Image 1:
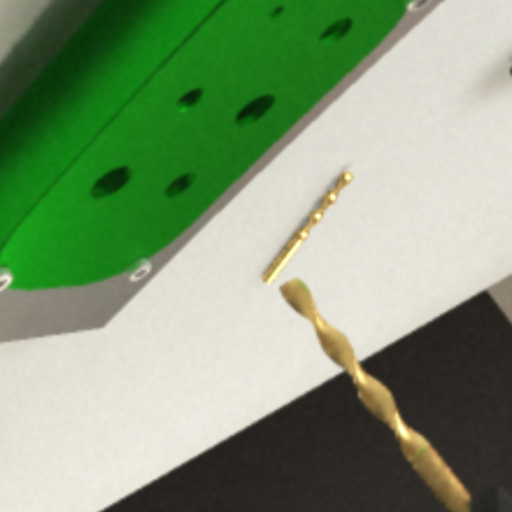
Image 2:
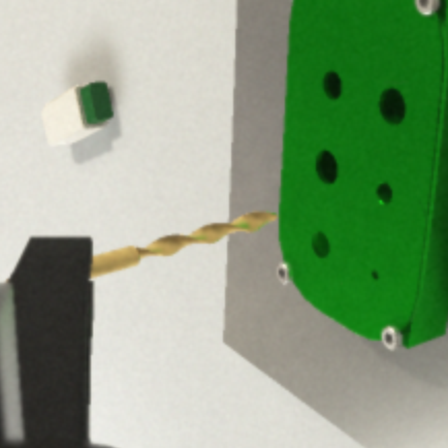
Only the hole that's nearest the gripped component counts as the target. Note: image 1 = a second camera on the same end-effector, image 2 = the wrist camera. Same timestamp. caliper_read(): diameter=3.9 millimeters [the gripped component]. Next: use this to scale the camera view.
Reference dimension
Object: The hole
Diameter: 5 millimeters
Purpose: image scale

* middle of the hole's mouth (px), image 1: (190, 99)
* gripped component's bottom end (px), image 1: (288, 282)
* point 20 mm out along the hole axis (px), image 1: (256, 195)
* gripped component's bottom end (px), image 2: (271, 216)
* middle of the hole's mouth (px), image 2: (384, 193)
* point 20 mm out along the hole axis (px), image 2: (316, 209)
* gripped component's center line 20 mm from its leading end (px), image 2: (188, 240)
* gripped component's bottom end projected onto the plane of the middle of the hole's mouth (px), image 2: (395, 188)
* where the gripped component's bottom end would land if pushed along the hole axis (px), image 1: (168, 108)

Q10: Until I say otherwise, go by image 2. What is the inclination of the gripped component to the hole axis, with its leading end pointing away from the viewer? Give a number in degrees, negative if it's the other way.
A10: -1

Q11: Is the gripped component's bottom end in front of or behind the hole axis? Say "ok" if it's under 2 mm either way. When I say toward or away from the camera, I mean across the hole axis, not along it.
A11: in front

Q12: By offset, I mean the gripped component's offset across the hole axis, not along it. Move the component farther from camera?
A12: Yes

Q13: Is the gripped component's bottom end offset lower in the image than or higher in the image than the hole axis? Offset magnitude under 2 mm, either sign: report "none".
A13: none

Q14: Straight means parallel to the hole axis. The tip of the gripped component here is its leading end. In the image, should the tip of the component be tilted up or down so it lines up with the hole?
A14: down

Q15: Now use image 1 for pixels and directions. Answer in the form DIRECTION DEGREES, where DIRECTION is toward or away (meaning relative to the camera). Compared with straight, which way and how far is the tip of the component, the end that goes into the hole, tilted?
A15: away 2

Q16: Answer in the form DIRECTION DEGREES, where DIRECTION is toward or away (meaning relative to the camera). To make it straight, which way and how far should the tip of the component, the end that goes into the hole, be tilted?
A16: toward 2
